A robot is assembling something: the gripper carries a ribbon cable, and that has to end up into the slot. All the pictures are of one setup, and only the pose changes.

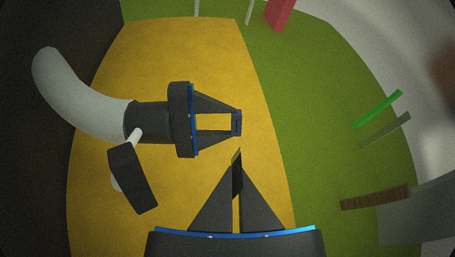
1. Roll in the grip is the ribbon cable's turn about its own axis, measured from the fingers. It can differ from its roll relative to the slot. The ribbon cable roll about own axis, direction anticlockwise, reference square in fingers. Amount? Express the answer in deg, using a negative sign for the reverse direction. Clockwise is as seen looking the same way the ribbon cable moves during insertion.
-27
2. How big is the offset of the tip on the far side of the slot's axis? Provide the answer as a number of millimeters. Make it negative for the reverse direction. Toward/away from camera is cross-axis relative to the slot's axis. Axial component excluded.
-4
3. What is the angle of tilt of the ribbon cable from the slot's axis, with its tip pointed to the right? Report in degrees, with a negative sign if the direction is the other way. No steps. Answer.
0
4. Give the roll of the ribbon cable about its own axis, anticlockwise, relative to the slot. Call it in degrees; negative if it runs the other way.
-27
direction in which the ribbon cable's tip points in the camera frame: [0.02, -0.48, 0.88]

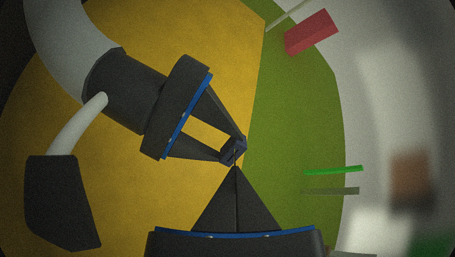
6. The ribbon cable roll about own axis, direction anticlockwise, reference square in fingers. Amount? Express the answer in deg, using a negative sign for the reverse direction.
0
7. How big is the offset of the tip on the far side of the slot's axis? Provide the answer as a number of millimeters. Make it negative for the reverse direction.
-3
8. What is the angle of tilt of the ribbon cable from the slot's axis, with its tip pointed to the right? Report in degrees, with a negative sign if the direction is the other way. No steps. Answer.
-2
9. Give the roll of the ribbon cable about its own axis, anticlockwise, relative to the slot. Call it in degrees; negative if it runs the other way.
33
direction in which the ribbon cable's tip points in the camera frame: [0.01, -0.36, 0.93]

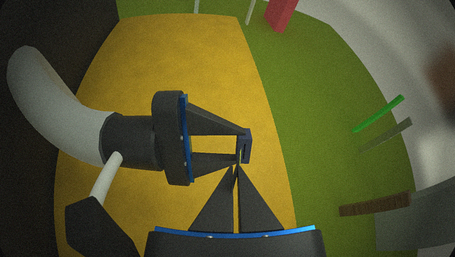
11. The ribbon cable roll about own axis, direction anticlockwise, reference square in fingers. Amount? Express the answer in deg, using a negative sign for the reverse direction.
-1
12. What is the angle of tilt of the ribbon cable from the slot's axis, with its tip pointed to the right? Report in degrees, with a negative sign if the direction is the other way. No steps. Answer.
10
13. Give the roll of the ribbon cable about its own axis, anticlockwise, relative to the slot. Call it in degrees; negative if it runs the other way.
1
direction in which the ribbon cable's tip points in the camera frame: [0.21, -0.32, 0.92]
